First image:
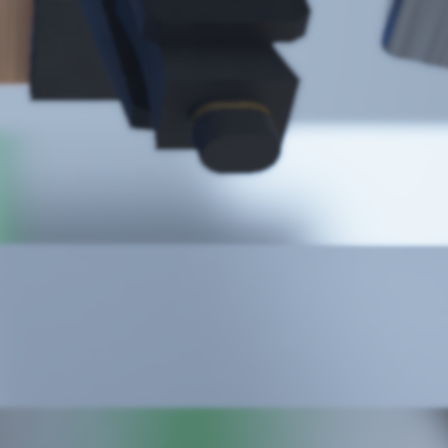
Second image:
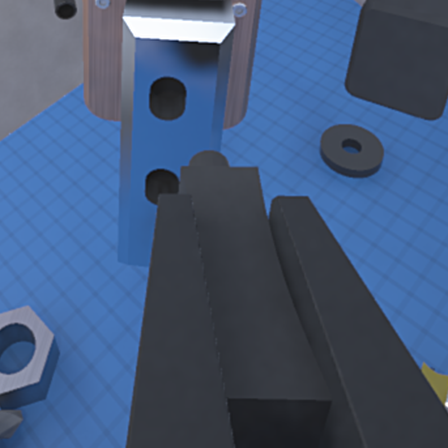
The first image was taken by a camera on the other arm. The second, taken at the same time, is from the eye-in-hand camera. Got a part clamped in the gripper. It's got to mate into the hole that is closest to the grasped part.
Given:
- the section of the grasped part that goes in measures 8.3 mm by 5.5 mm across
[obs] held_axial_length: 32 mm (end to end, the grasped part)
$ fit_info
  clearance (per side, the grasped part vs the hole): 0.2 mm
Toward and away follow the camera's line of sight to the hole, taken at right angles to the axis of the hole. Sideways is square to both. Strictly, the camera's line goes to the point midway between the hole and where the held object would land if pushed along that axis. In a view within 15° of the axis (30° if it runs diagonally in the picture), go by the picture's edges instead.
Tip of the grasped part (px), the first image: x=242, y=155
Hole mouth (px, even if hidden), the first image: x=288, y=312
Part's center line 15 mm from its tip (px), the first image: x=204, y=61
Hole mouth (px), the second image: x=167, y=99
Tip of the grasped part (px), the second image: x=207, y=172
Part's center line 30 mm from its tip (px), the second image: x=259, y=417
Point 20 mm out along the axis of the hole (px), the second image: x=164, y=193
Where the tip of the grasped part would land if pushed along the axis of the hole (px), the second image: x=203, y=105
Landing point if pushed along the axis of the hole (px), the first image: x=291, y=262

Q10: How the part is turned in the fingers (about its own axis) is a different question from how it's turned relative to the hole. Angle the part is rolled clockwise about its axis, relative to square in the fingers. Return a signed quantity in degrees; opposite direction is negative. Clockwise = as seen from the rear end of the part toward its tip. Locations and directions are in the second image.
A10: 0

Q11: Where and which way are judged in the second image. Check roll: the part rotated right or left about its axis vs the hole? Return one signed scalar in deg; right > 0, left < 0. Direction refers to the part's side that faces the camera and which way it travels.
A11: 0

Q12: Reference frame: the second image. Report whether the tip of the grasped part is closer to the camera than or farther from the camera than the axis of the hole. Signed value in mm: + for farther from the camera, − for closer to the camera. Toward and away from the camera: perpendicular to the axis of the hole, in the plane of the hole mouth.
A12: 1.0

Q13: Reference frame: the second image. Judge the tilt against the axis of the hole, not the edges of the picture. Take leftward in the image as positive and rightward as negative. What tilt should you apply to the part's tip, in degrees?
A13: -7°

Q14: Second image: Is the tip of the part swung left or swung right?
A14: It's swung left.

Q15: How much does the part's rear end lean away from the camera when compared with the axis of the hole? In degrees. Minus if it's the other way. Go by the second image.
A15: 1
